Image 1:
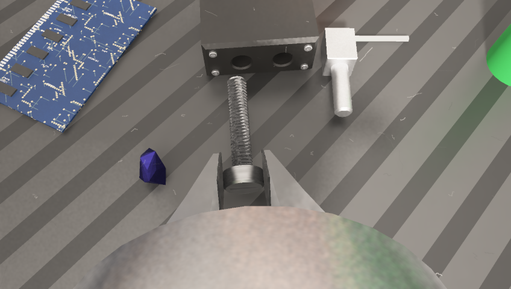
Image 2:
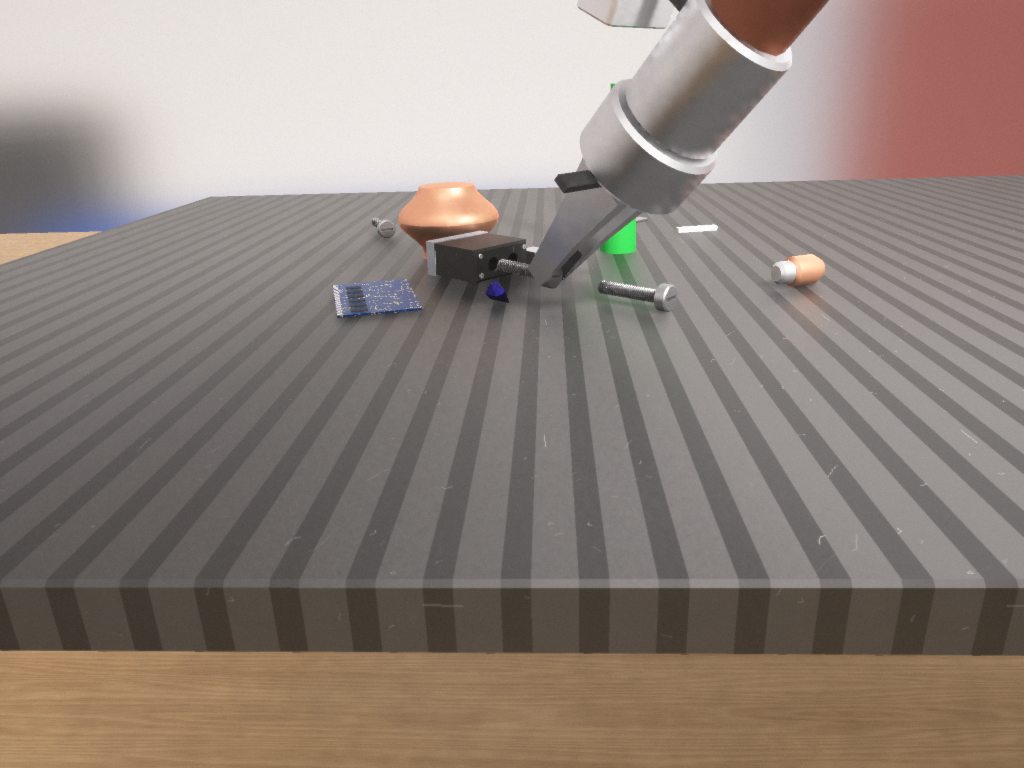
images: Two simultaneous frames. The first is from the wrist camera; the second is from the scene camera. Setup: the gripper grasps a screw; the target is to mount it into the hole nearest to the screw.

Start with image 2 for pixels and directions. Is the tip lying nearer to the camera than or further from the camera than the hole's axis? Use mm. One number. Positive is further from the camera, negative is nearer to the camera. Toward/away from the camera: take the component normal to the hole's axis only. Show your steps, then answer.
Image 2: tip at (501, 265), hole at (493, 264)
Image 1: tip at (236, 81), hole at (241, 62)
Let g be the gap along the axis, d the offset away from image 2's camera, and s the offset downward in image 2
s ≈ -0.8 mm
In image 2 it looks 6.3 mm out along the axis: 0.69 g + 0.72 d = 6.3
In image 1 it looks -3.4 mm across the axis (right is positive): 0.95 d - 0.33 s = -3.4
Solving: g = 13.2 mm, d = -3.9 mm
Answer: -3.9
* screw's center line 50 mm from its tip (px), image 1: (242, 170)
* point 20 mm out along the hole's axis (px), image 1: (244, 93)
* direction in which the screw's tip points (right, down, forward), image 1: [-0.07, -0.91, 0.41]
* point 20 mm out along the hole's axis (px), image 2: (510, 267)
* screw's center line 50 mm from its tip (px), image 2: (546, 274)
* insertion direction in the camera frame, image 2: [-0.70, -0.24, 0.68]
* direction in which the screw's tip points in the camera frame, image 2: [-0.70, -0.25, 0.67]
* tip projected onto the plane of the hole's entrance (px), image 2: (490, 262)
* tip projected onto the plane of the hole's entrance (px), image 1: (235, 60)
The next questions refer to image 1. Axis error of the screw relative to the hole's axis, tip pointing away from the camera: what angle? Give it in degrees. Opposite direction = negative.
-1
